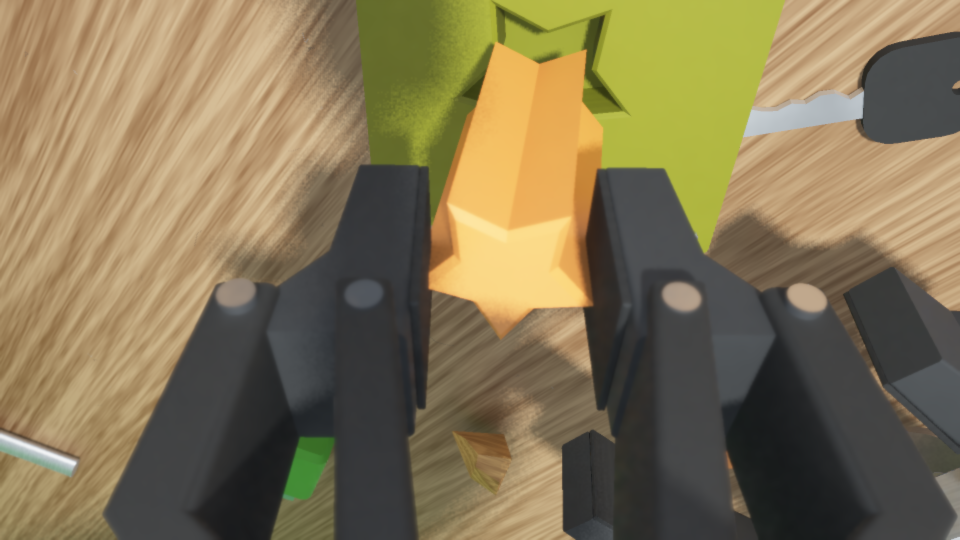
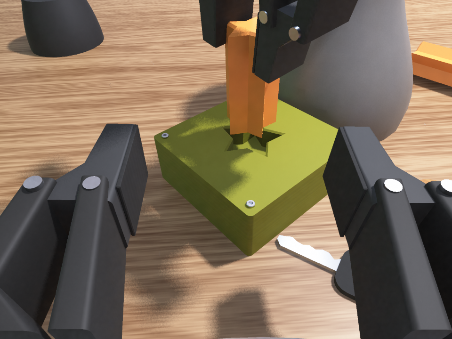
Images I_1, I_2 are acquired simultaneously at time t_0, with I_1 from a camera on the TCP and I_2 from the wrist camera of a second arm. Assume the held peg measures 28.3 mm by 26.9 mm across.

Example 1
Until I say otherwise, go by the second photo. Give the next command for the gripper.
It's lined up and straight, so slide it straight in.
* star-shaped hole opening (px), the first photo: [543, 81]
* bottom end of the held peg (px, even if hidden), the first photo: [536, 98]
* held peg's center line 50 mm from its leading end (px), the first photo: [507, 257]
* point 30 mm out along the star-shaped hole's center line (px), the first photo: [529, 159]
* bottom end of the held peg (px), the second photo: [249, 125]
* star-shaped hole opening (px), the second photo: [250, 136]
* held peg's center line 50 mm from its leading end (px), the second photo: [251, 36]
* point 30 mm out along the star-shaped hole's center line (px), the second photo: [251, 89]
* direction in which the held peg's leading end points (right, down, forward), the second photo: [0.03, 0.73, 0.68]
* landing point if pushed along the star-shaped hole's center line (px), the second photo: [249, 135]
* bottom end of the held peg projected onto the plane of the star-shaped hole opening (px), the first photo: [539, 81]
